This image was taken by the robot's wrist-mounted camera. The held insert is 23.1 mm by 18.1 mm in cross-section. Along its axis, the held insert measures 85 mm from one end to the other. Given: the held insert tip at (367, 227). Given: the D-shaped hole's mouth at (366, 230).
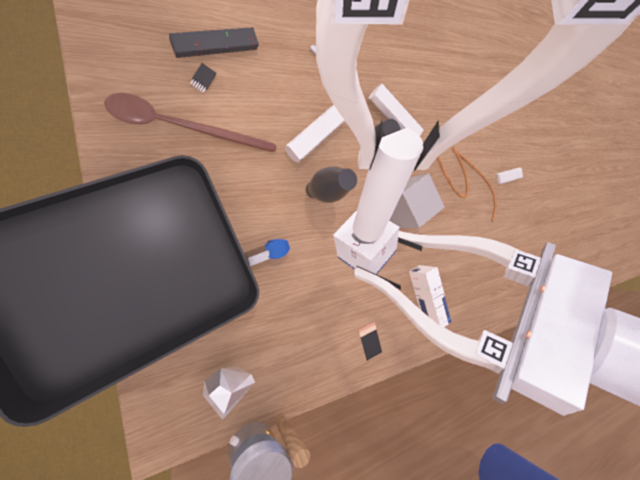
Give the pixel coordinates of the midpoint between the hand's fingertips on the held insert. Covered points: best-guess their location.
(391, 164)
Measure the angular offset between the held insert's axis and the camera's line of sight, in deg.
33
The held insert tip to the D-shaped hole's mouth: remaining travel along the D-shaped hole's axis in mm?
9.6 mm
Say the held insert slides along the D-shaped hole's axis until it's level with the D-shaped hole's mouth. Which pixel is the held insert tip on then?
(368, 234)
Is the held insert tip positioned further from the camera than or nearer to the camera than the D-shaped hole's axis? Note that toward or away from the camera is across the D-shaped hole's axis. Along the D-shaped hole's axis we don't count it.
Nearer
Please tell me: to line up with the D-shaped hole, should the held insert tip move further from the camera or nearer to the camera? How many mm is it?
3.8 mm further
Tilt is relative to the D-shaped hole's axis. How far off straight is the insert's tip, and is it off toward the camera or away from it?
3°, away from the camera
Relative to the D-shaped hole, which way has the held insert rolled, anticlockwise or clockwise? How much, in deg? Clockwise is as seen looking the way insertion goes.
18° clockwise
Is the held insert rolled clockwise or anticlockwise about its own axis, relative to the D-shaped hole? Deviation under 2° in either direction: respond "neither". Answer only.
Clockwise
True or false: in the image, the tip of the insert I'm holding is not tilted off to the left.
False
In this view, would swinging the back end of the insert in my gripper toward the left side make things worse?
No
